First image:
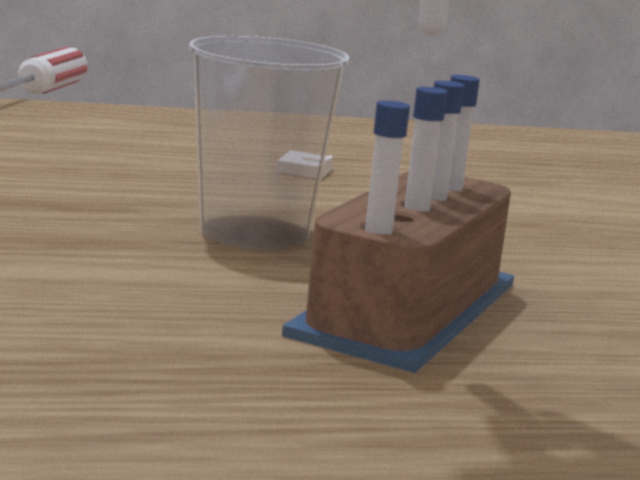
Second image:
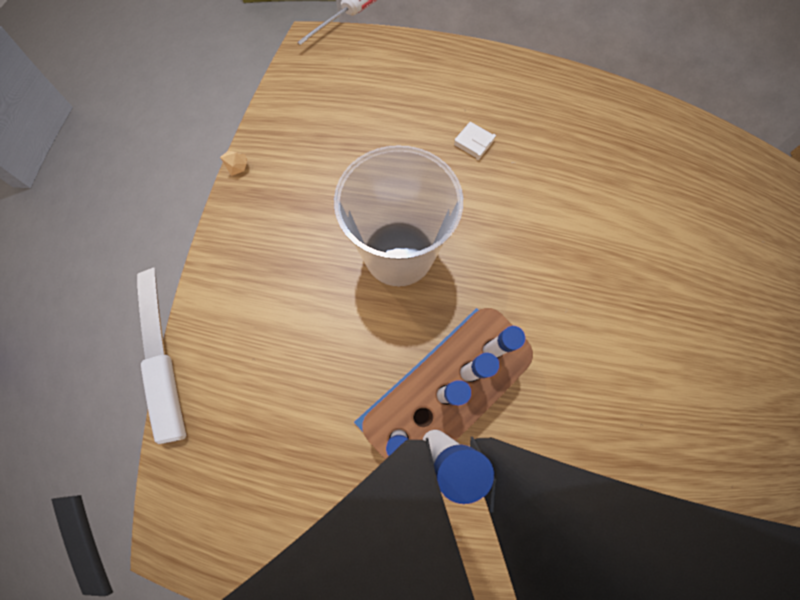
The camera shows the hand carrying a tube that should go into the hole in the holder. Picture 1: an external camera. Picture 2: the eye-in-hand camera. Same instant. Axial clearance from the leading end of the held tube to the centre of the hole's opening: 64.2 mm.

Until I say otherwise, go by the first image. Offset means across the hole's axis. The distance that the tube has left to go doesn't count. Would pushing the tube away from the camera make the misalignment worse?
No
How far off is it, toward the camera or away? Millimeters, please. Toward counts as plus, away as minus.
+5.9 mm
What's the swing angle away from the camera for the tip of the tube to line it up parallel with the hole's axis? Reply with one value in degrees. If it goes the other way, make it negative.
-0.1
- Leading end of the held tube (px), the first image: (430, 34)
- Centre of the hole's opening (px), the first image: (398, 216)
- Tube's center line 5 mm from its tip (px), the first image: (432, 18)
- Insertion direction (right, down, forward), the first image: [-0.09, 0.95, 0.30]
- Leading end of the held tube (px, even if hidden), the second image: (433, 441)
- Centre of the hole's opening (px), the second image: (423, 417)
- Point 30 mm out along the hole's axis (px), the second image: (427, 419)
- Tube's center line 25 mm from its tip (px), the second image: (440, 448)
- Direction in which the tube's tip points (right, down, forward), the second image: [0.00, 0.25, 0.97]
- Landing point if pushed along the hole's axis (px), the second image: (423, 429)
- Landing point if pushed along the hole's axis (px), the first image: (407, 222)
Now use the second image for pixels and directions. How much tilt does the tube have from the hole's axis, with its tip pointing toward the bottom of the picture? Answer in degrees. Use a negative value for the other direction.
0.0
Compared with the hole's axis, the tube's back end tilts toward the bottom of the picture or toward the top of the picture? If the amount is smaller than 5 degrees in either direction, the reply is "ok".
ok
